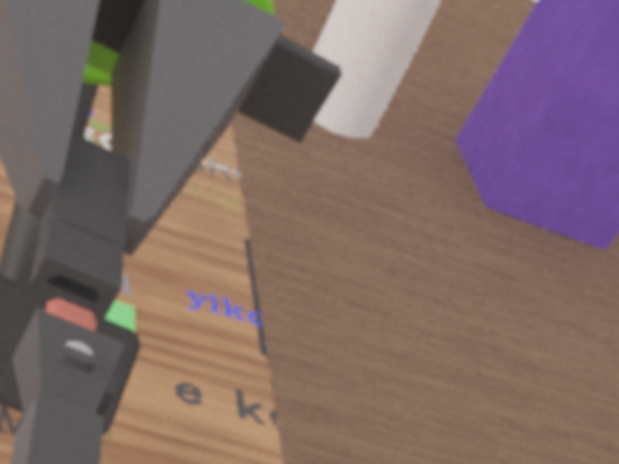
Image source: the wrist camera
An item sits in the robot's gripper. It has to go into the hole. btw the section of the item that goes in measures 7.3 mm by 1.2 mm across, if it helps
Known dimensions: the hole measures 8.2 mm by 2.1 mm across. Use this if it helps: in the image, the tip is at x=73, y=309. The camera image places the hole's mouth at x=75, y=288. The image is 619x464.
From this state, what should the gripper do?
It's lined up and straight, so slide it straight in.
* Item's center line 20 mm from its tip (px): x=62, y=398
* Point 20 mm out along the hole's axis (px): x=65, y=372
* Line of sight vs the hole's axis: 32°
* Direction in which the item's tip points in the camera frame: [-0.01, -0.65, 0.76]
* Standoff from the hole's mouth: 6 mm
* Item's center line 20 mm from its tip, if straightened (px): x=62, y=398
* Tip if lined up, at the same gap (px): x=72, y=310
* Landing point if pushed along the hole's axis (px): x=76, y=286
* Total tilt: 0°
